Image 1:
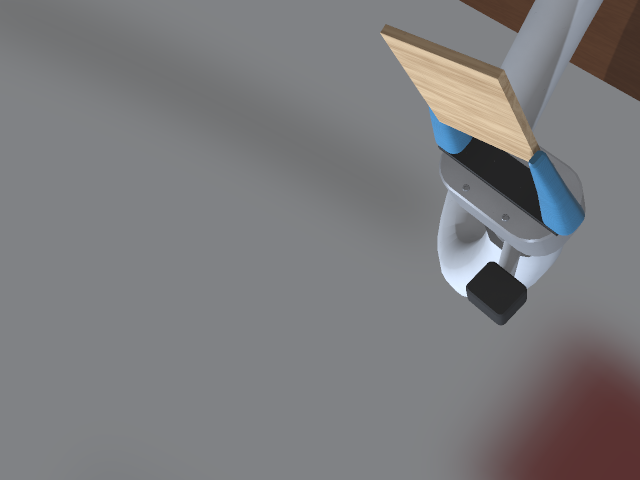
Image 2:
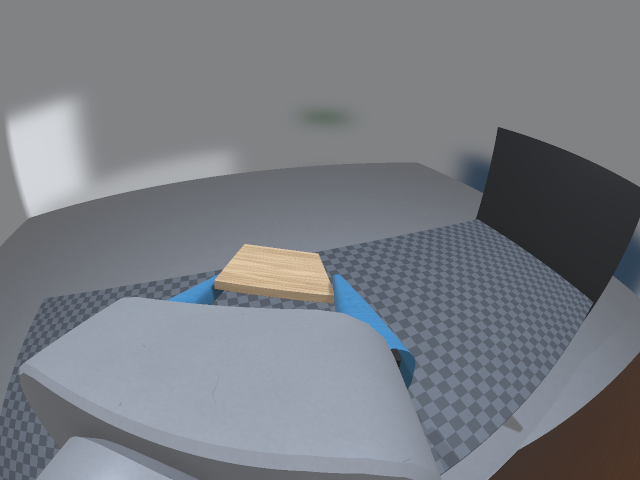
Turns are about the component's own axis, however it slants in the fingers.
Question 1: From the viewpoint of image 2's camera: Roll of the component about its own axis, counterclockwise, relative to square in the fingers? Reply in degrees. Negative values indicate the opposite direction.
-9

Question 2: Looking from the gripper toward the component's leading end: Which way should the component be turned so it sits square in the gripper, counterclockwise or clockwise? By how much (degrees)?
Counterclockwise, 9 degrees

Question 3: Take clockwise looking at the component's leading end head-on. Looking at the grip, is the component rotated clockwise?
No

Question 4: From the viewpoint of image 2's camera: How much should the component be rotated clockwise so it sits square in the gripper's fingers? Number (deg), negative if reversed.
-9
